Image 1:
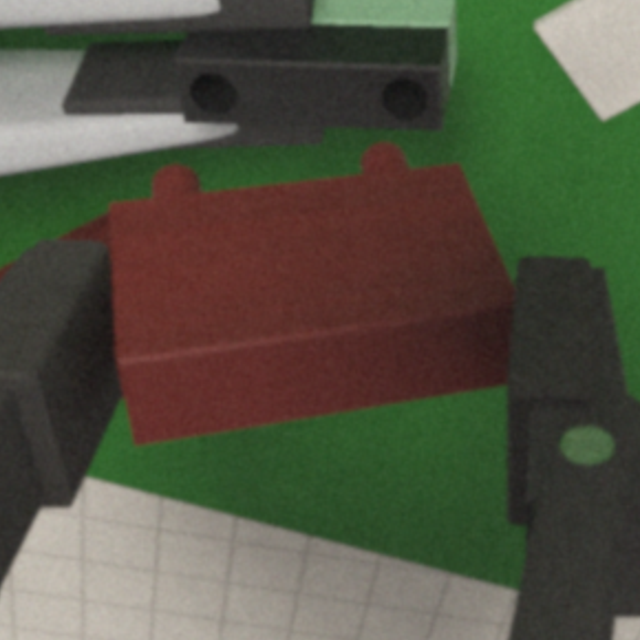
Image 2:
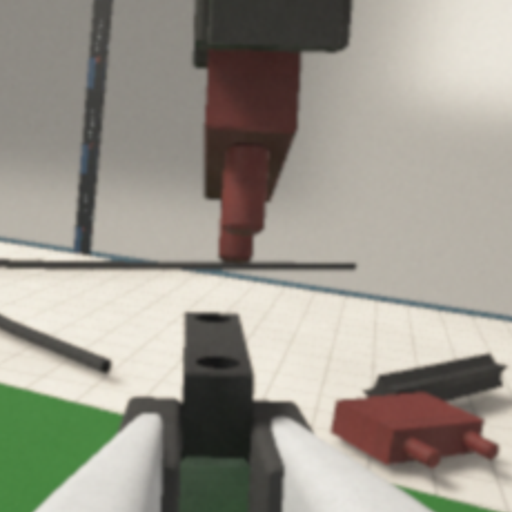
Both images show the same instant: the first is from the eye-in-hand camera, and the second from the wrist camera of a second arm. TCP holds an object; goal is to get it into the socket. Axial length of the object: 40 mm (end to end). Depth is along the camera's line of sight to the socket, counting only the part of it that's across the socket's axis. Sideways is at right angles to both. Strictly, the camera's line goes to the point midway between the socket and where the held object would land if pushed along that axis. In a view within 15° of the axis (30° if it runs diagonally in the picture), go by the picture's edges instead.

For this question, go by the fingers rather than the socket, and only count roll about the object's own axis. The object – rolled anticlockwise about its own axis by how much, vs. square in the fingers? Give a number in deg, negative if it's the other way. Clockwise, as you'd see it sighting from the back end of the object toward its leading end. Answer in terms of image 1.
-2
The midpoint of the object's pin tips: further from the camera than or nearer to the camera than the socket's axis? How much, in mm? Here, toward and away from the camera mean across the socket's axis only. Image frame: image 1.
3 mm further
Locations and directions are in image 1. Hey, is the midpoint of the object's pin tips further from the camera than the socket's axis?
yes
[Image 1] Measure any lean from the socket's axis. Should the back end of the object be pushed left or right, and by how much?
Left, 18°
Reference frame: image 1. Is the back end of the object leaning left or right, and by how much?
Right, 18°
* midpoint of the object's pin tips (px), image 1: [281, 170]
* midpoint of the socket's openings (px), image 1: [309, 96]
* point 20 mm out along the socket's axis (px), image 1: [279, 174]
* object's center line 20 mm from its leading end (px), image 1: [303, 263]
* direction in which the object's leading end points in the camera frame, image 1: [-0.28, -0.60, 0.75]
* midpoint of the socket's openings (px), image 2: [215, 338]
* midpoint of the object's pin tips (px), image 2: [238, 248]
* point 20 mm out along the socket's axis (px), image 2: [220, 208]
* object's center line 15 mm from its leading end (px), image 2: [244, 148]
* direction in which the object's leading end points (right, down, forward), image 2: [-0.06, 1.00, -0.02]
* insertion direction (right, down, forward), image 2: [-0.03, 0.96, 0.29]
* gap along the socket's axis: 14 mm
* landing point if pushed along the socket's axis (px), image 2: [233, 340]
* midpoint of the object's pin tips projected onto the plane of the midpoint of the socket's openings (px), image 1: [302, 115]
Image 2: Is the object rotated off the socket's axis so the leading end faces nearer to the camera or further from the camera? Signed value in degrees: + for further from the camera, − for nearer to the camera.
-19
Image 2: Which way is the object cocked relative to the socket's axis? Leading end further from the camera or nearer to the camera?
nearer
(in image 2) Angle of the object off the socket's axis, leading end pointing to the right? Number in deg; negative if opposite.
-1
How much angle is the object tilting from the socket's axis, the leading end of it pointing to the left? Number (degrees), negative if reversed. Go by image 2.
1
